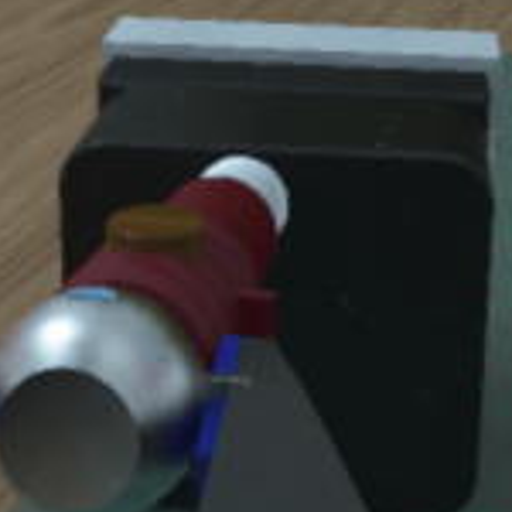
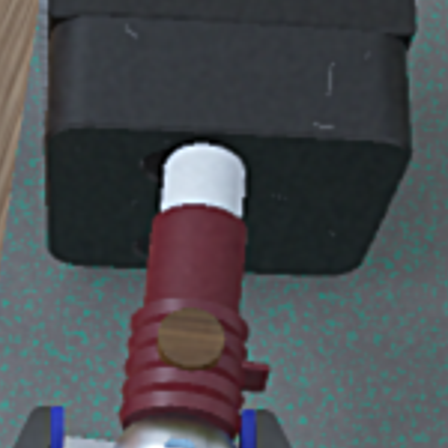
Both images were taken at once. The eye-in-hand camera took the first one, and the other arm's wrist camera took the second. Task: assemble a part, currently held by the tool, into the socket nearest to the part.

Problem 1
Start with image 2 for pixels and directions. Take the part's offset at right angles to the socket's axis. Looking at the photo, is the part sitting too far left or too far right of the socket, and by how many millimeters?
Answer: Too far right, 4.3 mm
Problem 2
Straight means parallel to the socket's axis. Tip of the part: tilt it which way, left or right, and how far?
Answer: 4° to the left
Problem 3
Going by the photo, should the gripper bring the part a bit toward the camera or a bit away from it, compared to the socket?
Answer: A bit away from the camera, 7.8 mm.
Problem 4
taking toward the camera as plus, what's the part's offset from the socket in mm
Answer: +7.8 mm
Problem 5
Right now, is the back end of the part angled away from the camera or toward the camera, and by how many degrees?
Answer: Toward the camera, 10 degrees
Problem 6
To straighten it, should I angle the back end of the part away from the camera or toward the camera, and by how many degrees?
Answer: Away from the camera, 10 degrees
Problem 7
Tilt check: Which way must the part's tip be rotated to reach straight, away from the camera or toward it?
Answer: The tip must be rotated 10° toward the camera.
